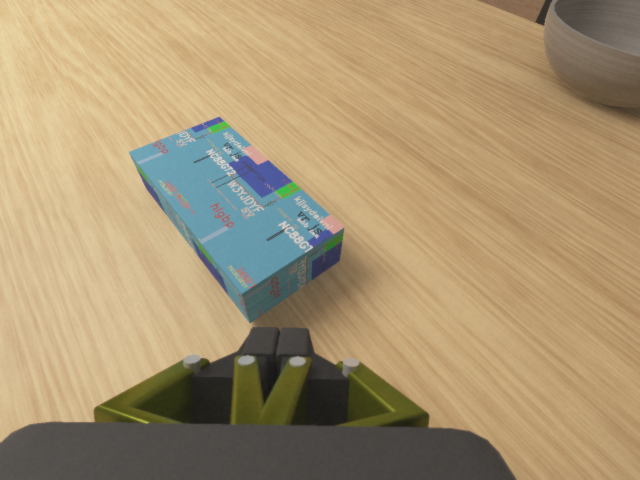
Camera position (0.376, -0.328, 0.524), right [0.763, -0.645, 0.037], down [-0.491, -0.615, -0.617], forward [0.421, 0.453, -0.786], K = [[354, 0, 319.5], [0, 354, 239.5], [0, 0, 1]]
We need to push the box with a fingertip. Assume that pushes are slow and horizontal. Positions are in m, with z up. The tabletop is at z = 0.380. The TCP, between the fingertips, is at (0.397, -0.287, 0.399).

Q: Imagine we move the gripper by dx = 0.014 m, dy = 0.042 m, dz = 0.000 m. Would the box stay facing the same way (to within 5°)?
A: Yes
